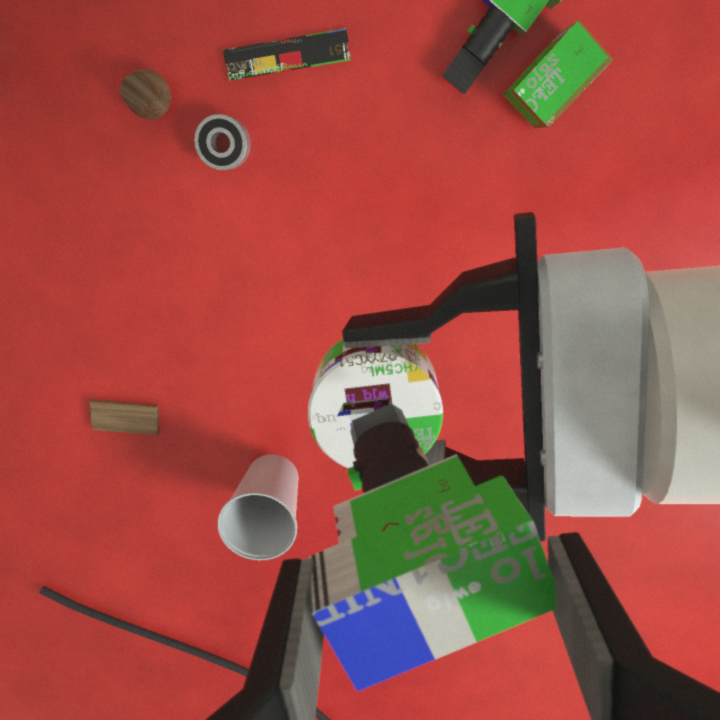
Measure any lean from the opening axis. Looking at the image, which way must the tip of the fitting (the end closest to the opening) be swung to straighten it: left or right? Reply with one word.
right
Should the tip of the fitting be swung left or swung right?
It should be swung right.
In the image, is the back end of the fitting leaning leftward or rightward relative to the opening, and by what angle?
Rightward, 9°
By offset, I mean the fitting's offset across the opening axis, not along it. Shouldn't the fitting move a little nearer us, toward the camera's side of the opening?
No
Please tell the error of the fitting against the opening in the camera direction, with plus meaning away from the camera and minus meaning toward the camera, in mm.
-3.1 mm
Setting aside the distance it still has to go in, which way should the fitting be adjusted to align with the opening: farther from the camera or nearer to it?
Farther
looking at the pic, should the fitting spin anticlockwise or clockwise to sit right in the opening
clockwise
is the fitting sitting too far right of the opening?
yes
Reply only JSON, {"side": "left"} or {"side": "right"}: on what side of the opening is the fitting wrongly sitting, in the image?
{"side": "right"}
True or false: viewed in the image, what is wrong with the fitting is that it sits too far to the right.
True
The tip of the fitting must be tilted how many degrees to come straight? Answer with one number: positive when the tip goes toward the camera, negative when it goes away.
+2°
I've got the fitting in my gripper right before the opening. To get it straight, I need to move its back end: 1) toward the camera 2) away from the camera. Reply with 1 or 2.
2
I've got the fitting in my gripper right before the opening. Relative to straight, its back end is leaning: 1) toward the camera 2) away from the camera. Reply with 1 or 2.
1
